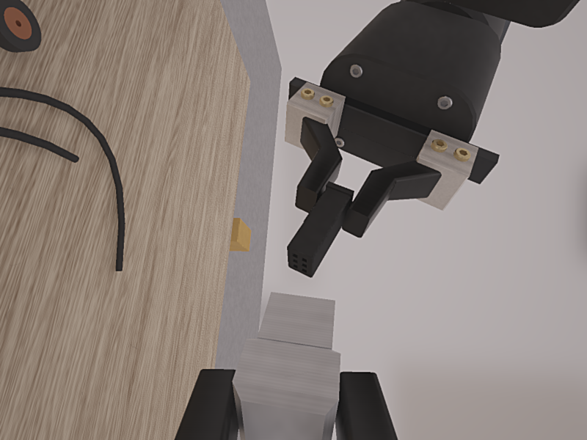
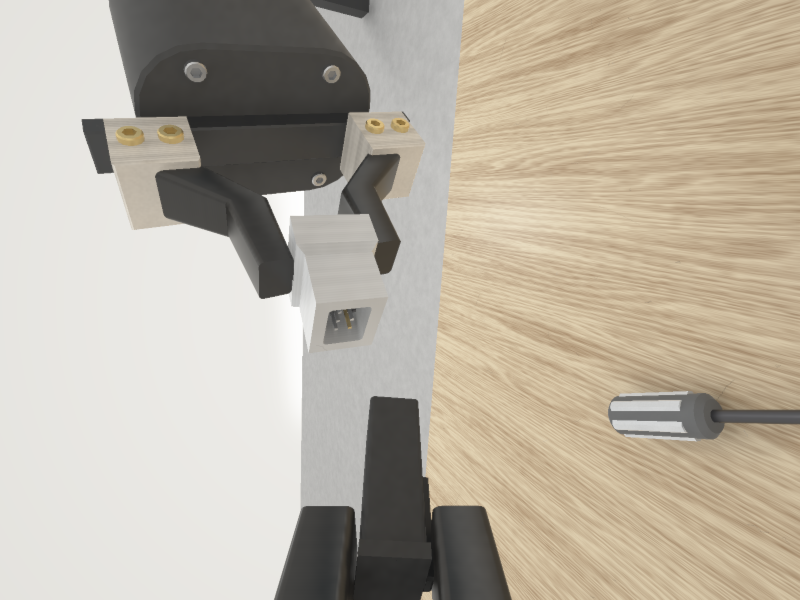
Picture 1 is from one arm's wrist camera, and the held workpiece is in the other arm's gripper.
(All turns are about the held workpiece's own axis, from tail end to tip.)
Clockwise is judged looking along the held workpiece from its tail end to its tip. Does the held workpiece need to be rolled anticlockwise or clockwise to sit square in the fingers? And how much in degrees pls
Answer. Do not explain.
anticlockwise, 6 degrees
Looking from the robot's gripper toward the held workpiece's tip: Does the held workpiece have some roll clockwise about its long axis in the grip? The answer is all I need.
yes
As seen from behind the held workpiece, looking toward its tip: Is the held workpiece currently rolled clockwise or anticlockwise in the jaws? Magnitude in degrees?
clockwise, 6 degrees
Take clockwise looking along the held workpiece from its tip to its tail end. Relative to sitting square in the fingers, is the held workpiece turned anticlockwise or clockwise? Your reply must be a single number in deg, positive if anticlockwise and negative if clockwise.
6
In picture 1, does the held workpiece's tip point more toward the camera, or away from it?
toward
